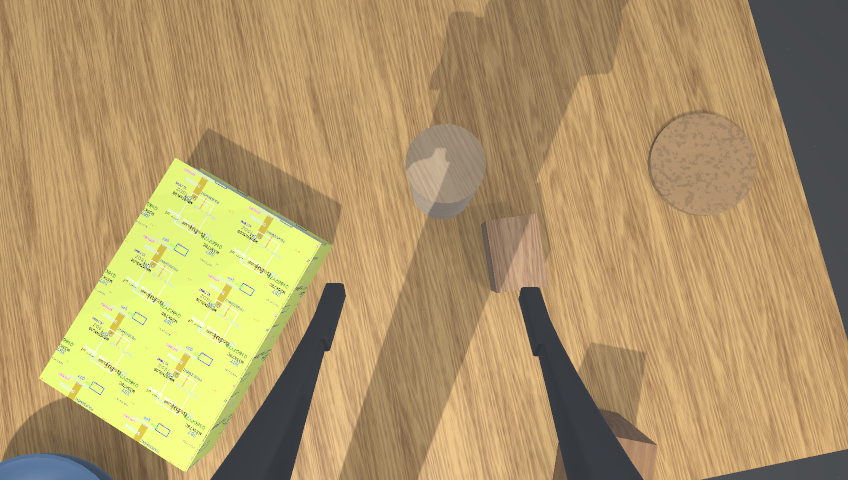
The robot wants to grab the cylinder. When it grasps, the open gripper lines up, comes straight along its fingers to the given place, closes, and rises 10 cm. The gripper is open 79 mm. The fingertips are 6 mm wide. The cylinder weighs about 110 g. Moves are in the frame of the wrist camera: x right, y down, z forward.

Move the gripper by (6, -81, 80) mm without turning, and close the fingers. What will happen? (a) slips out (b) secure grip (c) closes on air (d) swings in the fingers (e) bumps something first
b

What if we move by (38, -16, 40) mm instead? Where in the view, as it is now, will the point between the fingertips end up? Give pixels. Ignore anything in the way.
(497, 253)

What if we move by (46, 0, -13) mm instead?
(544, 296)

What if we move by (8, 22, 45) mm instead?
(444, 316)

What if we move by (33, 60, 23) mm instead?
(493, 399)
